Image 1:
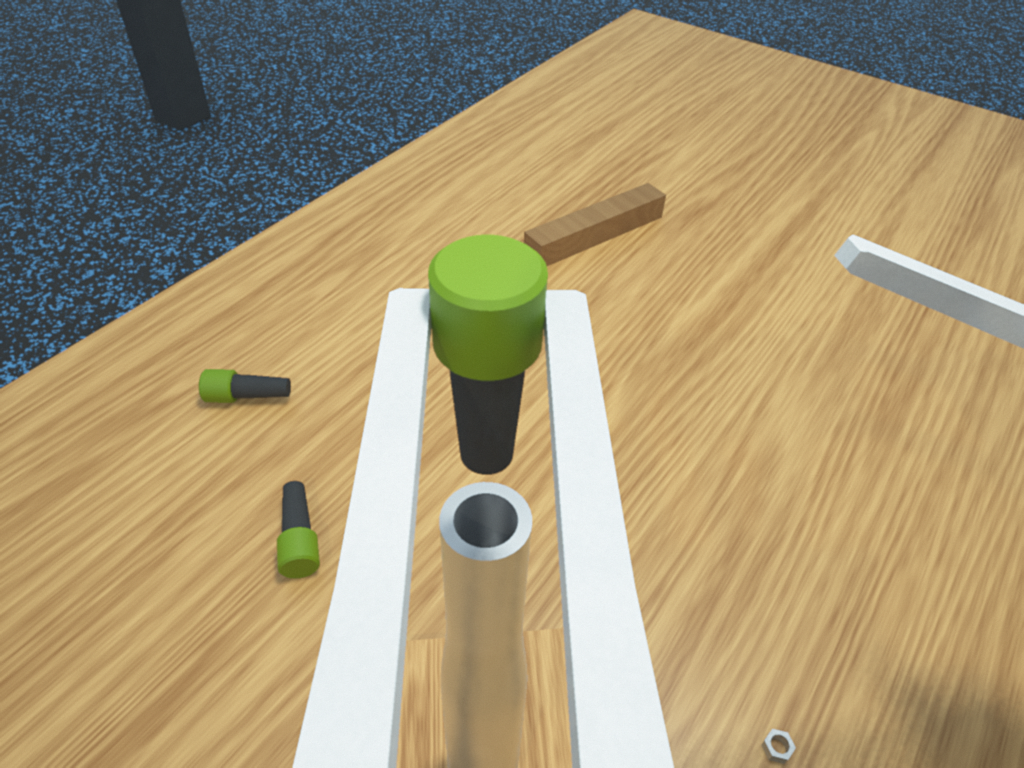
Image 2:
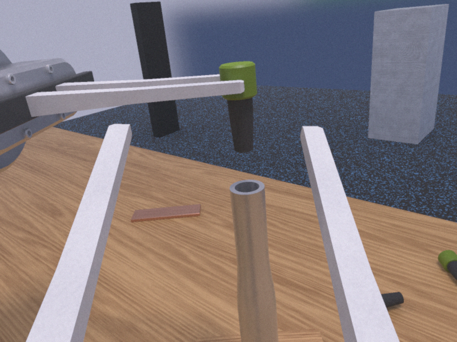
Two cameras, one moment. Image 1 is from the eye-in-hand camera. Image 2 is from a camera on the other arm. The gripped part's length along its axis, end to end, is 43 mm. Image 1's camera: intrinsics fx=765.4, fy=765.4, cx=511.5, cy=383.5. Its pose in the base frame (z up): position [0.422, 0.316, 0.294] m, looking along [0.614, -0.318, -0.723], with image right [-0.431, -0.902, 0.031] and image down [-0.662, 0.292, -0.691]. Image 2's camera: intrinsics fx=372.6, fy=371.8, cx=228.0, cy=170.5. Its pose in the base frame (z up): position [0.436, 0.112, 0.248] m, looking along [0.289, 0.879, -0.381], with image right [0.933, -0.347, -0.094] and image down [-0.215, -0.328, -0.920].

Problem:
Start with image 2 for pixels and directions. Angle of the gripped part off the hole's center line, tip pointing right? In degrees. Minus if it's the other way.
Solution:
0.1

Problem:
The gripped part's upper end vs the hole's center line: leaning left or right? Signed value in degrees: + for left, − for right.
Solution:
0.1

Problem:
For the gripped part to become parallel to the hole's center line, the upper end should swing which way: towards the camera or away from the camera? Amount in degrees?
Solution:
0.2° towards
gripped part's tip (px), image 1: [486, 453]
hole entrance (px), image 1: [485, 519]
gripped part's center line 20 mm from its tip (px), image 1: [487, 376]
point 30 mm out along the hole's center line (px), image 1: [486, 422]
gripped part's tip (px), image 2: [244, 149]
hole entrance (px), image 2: [246, 186]
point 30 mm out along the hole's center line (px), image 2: [242, 132]
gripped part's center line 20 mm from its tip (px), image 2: [240, 110]
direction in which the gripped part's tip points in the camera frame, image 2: [0.09, 0.92, 0.38]
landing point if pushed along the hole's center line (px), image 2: [247, 186]
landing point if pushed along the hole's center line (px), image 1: [485, 519]
